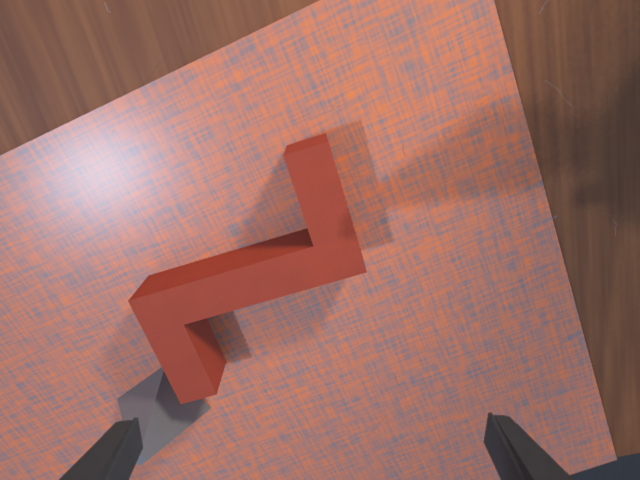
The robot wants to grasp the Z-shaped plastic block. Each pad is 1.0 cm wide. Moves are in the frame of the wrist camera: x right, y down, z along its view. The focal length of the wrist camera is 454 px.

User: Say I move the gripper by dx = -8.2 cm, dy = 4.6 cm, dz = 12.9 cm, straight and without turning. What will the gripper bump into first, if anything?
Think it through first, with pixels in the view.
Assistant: Path of the gripper's tip: (314, 429) to (167, 414)
Height above the table: 13.6 cm to 2.9 cm
Nothing is in the way.
Answer: Nothing

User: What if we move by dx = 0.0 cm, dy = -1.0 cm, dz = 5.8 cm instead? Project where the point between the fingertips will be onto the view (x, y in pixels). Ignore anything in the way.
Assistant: (316, 341)

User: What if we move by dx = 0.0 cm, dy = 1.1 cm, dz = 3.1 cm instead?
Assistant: (315, 425)

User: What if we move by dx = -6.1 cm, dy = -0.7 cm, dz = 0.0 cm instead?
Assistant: (82, 404)

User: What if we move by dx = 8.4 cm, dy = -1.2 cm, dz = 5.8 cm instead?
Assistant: (533, 336)
